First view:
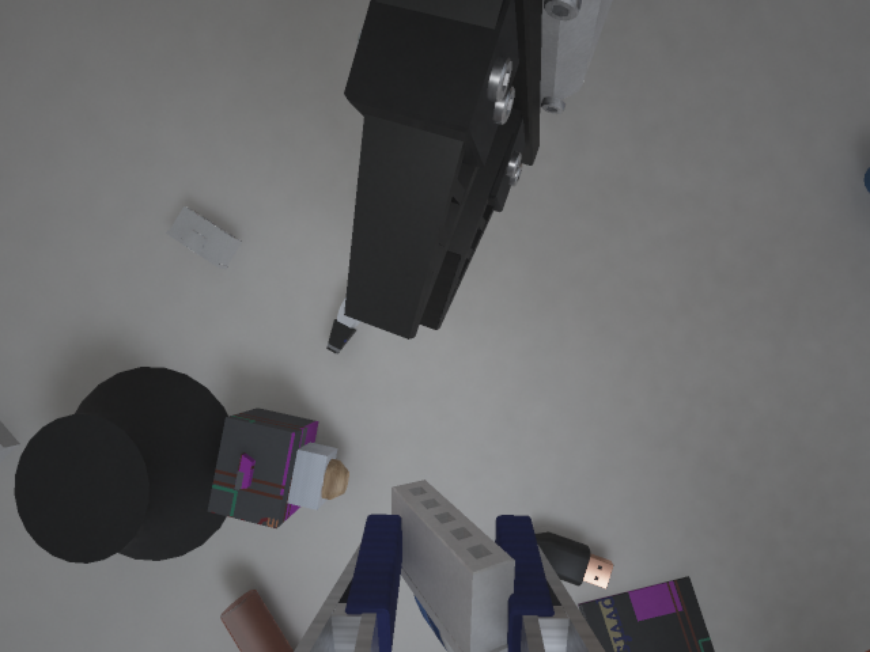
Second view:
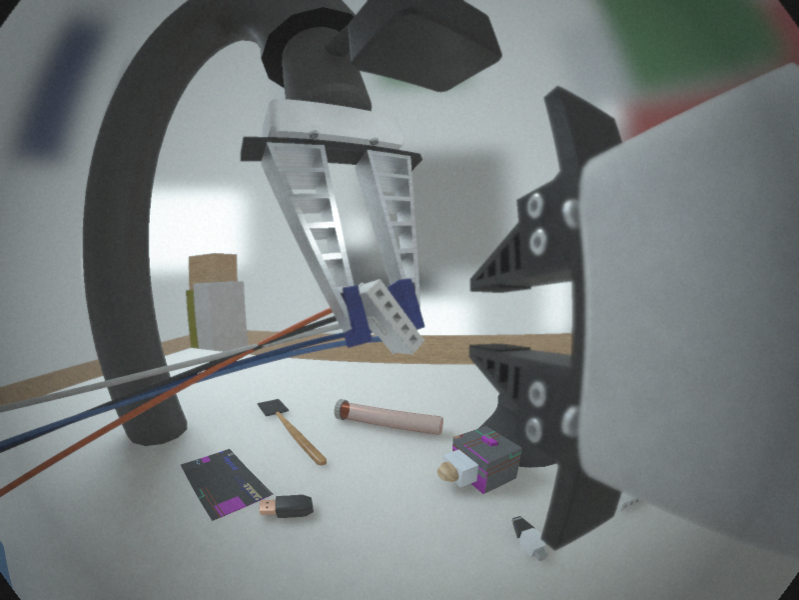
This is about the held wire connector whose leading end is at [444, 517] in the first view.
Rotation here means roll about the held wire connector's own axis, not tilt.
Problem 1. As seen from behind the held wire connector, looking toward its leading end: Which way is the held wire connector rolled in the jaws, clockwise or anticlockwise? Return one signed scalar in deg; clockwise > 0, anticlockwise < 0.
30

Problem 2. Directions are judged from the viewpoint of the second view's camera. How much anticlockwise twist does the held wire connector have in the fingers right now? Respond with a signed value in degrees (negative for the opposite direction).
30

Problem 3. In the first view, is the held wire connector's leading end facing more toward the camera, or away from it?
toward

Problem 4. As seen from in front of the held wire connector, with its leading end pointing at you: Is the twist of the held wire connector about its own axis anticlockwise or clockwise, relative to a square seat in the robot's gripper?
anticlockwise

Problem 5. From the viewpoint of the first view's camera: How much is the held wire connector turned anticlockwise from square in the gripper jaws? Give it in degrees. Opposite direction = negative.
30
